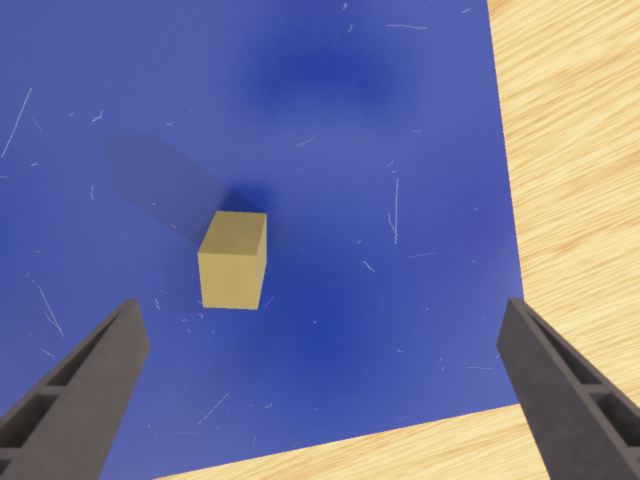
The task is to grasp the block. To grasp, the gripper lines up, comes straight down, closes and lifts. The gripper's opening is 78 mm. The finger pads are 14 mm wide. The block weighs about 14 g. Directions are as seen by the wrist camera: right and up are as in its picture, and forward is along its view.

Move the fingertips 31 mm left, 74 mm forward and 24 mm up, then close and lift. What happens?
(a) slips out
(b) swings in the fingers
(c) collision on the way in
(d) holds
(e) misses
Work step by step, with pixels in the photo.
Open fingertips: [140, 226] and [342, 225]
Their height above the table: 11 mm
Way in: clear.
The fingers overlap it by 21 mm from their tips.
Width at the pads: 20 mm
Once gripped, the pads press on it head-on.
Weight: about 14 g
Center of mass: [236, 258], 10 mm horizontally from the middle of where it's gripped
The pads can hold that.
Answer: d
